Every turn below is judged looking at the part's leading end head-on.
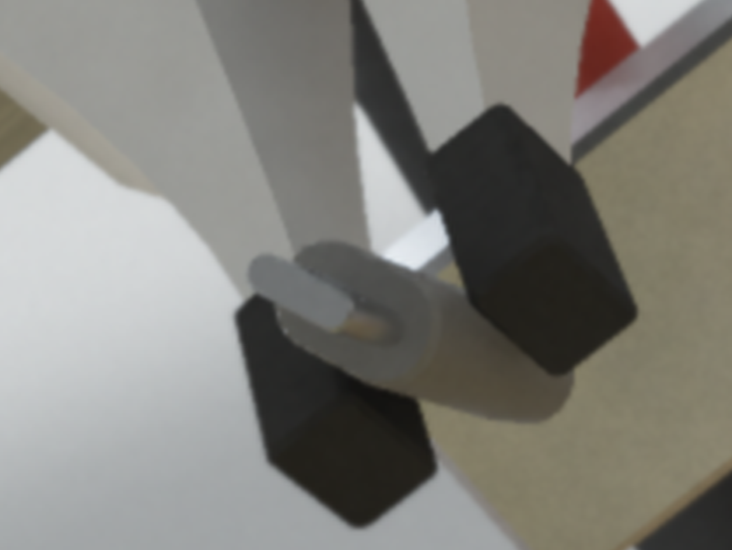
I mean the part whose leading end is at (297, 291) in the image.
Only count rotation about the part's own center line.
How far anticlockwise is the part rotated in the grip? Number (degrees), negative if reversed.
28
